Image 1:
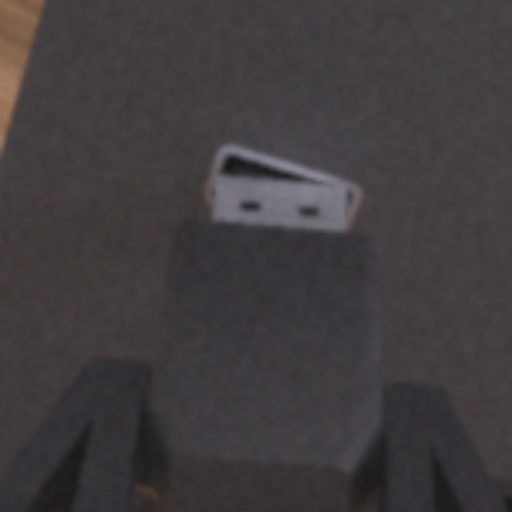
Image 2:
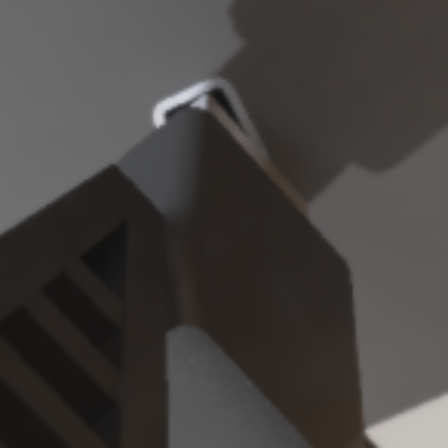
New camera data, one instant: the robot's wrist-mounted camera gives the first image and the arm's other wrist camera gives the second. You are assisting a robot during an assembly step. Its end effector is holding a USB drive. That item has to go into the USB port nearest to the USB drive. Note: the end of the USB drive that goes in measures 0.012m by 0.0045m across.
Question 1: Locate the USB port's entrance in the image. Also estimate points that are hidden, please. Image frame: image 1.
x=282, y=194
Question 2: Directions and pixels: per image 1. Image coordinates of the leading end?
x=279, y=201
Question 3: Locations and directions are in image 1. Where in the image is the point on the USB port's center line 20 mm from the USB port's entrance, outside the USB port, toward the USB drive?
x=274, y=305
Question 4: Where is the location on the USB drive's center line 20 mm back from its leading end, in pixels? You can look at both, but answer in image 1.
x=271, y=313
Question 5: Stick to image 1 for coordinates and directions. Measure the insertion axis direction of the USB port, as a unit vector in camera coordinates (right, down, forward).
[-0.01, -0.50, 0.87]
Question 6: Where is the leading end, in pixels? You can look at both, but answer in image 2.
x=236, y=166
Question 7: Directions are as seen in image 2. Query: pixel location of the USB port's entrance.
x=227, y=168
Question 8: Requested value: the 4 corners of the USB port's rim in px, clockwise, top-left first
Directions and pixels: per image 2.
x=160, y=112, x=220, y=84, x=294, y=224, x=234, y=251
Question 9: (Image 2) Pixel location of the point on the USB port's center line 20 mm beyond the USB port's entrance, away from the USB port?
x=222, y=268
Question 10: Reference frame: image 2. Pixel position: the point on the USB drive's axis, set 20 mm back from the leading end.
x=231, y=264
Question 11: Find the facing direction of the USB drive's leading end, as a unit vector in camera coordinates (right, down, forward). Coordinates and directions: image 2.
[0.02, -0.32, 0.95]
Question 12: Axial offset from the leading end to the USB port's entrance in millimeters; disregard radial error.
0 mm
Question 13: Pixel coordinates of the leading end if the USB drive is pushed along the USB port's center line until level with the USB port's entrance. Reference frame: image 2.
x=236, y=165
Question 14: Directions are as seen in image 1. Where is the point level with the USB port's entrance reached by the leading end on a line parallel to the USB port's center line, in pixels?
x=279, y=200
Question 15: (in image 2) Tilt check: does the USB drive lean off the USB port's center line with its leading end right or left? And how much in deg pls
0.1° right
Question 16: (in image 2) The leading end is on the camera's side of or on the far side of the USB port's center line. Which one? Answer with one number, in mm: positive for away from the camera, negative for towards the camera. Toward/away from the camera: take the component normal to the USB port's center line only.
0
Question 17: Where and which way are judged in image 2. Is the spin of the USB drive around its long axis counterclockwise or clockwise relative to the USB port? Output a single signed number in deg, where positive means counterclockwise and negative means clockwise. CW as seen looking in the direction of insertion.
14.0
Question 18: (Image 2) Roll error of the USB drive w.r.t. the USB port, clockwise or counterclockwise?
counterclockwise
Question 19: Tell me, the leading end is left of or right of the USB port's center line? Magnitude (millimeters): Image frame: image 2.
1 mm right
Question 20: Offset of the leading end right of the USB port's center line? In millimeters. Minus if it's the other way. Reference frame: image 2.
1
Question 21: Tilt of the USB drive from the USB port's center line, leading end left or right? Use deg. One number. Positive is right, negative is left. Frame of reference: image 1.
-0.3
